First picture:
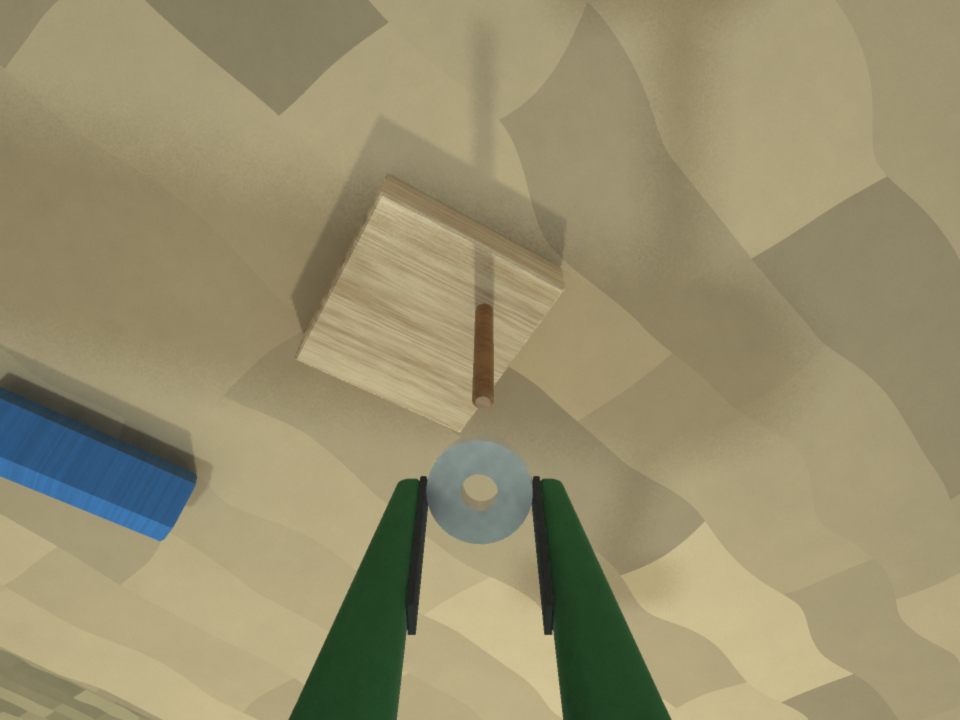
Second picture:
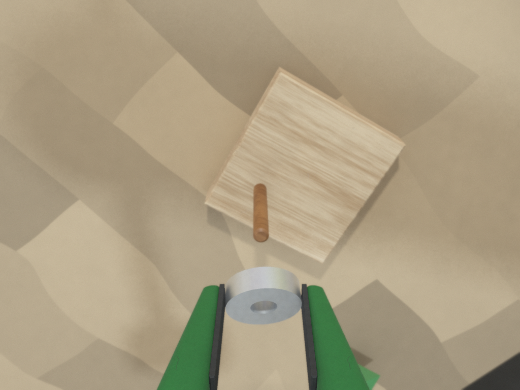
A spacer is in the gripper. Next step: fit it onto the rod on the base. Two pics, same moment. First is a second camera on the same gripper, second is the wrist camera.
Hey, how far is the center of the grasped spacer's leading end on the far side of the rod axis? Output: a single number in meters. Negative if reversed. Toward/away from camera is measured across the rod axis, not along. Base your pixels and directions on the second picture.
+0.0015
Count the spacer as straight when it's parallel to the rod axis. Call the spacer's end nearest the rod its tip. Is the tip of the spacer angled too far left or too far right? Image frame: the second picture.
Too far left
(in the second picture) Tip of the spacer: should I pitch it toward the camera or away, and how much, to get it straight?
Away, 29°
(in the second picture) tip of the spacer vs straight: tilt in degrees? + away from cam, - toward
-29°
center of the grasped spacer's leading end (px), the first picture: (481, 483)
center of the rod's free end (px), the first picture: (482, 402)
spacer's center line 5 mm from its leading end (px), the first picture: (480, 489)
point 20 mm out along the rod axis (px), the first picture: (482, 447)
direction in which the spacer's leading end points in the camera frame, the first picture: [0.07, -0.10, 0.99]
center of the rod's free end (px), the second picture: (261, 236)
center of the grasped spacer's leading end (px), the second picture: (262, 285)
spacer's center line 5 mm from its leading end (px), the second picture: (263, 298)
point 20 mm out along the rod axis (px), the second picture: (261, 260)
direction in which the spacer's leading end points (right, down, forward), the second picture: [-0.07, -0.77, 0.63]
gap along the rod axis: 0.0353 m
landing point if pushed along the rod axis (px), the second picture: (261, 239)
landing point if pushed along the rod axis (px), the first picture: (482, 398)
